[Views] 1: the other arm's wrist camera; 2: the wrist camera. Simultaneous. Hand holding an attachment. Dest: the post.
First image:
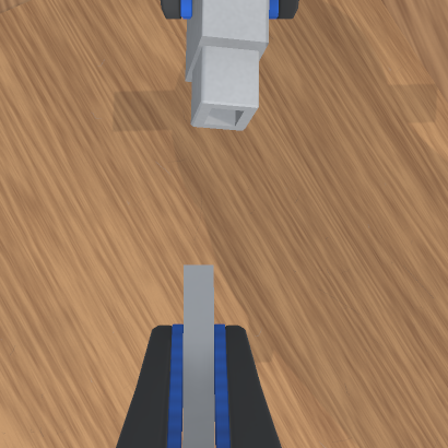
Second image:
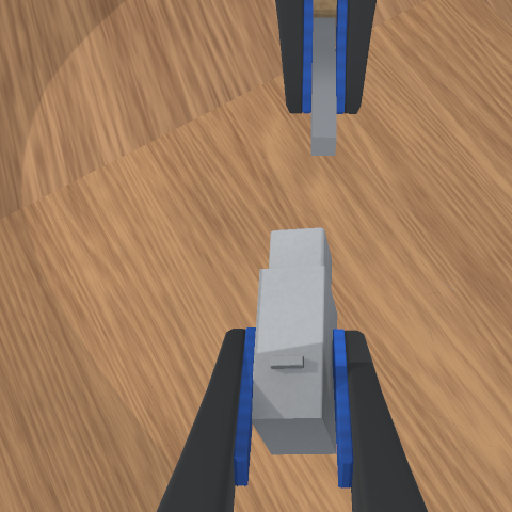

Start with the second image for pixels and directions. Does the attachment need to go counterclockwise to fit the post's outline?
No

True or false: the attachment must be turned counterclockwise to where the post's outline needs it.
False

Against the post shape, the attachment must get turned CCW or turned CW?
CW

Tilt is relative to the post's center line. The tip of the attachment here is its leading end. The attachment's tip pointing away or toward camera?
away

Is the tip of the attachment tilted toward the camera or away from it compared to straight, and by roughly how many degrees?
Away from the camera, 5°

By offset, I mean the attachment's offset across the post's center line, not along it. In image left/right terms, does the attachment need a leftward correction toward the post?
No

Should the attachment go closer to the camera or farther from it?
Farther

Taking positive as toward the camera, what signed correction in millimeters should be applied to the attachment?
-5.6 mm

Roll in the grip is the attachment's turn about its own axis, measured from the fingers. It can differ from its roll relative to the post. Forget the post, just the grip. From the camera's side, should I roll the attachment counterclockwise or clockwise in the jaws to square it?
clockwise

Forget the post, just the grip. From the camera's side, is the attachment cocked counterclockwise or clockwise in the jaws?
counterclockwise
